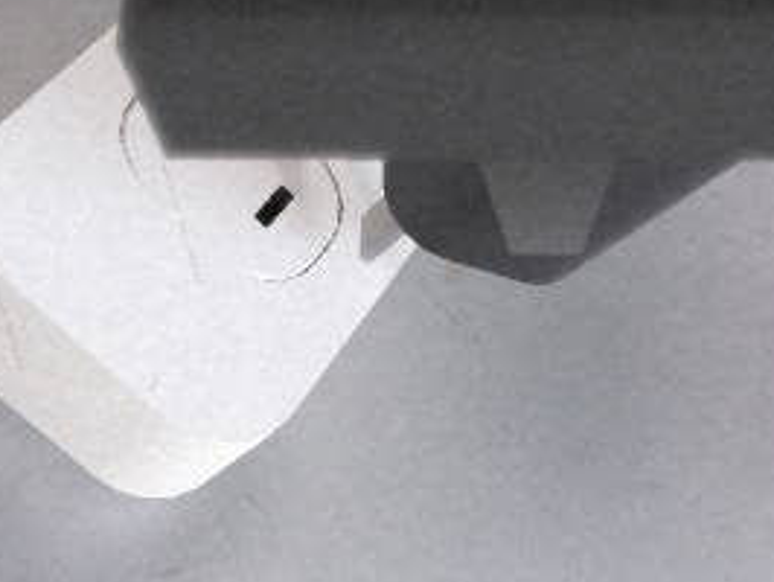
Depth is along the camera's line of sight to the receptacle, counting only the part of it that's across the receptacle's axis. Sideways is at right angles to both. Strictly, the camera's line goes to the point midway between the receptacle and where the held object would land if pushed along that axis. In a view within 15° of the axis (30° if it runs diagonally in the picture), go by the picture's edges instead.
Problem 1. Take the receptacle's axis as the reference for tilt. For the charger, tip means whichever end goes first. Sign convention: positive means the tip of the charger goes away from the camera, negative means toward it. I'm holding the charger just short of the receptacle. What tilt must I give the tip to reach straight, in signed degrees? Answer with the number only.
-5
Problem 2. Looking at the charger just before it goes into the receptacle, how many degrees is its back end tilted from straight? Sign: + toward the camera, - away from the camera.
+5°
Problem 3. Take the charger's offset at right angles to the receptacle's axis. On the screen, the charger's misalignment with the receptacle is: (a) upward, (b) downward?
(b) downward
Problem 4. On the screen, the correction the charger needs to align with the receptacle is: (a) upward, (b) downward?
(a) upward
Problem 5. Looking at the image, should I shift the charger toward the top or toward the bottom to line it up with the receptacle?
Shift it toward the top of the image.
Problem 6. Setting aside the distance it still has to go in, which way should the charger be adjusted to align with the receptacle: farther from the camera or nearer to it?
Nearer
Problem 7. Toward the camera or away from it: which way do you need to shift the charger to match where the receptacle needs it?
Toward
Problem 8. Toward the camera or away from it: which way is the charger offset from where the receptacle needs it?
Away
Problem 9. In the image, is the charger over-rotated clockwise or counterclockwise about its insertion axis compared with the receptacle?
counterclockwise
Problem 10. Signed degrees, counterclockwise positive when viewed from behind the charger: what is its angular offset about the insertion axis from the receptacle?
+31
